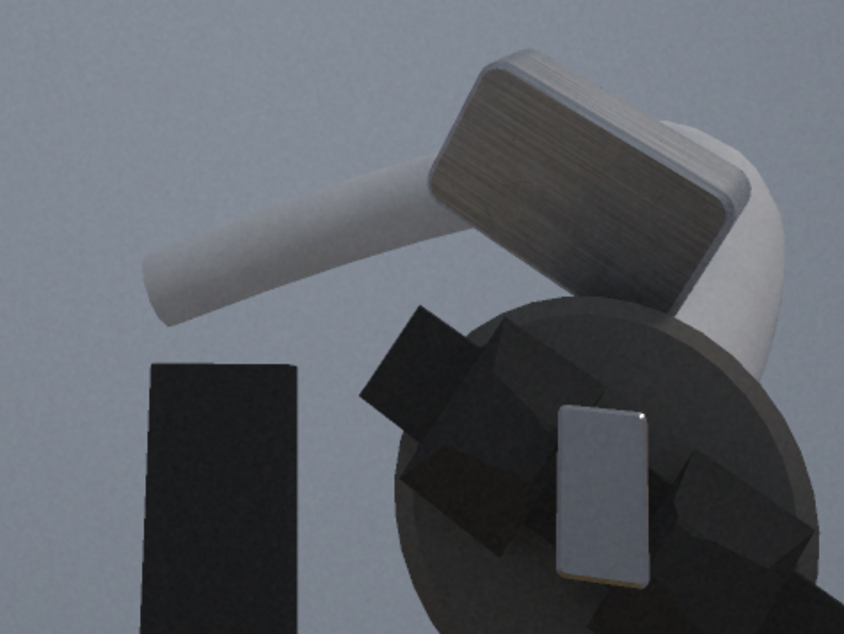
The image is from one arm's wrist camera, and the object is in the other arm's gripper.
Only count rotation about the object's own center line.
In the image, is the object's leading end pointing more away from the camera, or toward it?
Toward
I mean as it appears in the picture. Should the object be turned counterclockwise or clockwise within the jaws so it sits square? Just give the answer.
Clockwise
